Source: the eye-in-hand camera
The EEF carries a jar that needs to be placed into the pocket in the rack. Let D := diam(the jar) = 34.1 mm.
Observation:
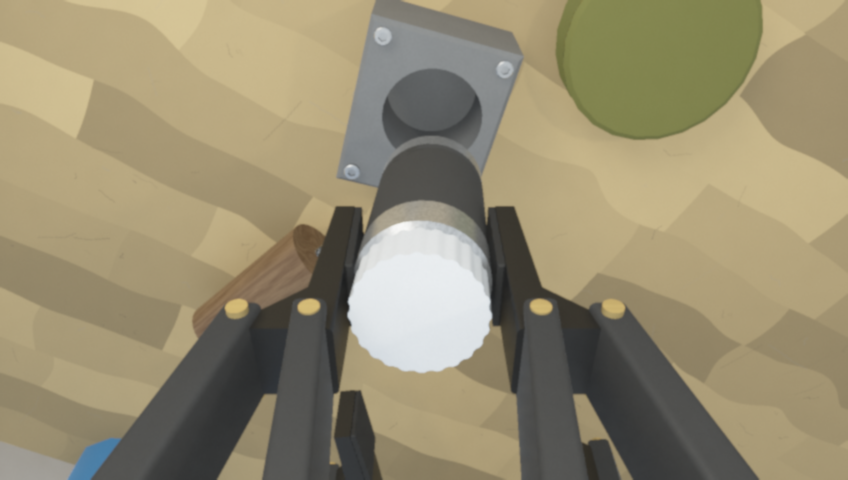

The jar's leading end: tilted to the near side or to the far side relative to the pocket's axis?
far side

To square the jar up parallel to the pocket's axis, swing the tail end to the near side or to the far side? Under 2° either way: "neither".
far side

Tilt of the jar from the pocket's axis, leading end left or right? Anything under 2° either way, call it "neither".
right

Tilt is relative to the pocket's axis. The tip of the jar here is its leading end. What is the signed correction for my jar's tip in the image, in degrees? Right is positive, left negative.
-2°

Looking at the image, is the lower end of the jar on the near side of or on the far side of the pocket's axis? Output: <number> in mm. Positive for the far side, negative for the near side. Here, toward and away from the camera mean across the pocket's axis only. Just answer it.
13.6

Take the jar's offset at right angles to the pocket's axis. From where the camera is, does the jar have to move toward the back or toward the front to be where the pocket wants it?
front

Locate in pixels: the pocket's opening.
(432, 118)

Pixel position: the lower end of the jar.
(431, 181)

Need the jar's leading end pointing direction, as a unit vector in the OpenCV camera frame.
[0.04, -0.46, 0.89]

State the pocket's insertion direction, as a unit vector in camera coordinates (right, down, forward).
[0.00, -0.53, 0.85]

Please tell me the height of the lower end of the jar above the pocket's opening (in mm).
24.2

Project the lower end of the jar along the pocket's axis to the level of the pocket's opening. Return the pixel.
(431, 152)

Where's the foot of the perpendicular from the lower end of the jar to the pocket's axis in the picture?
(432, 145)
